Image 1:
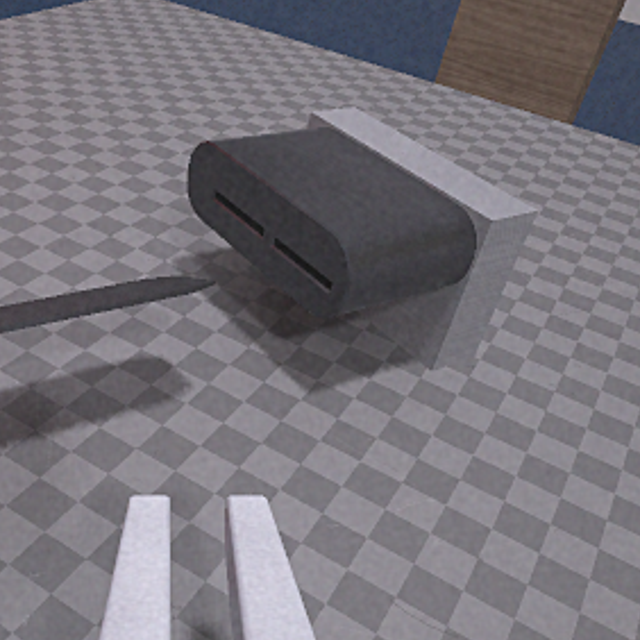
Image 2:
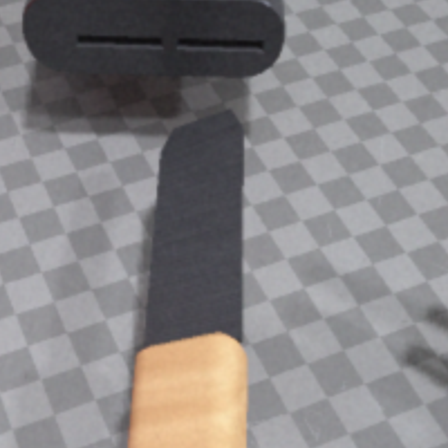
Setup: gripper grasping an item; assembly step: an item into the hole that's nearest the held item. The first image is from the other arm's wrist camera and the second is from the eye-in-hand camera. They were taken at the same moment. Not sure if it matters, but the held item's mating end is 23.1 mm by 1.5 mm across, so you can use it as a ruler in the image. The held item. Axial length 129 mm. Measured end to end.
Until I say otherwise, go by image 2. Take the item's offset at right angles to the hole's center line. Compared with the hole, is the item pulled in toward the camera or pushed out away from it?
Pushed out
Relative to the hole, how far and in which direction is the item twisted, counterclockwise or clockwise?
It's twisted 26.3° counterclockwise.
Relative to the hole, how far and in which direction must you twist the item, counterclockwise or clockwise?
Twist it 26.3° clockwise.
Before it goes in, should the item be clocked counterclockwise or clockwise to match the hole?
clockwise
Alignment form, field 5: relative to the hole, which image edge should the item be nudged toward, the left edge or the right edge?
Right edge
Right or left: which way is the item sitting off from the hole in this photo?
left
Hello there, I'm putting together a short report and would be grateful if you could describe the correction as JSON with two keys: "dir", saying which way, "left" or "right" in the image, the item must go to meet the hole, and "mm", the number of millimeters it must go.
{"dir": "right", "mm": 4.8}
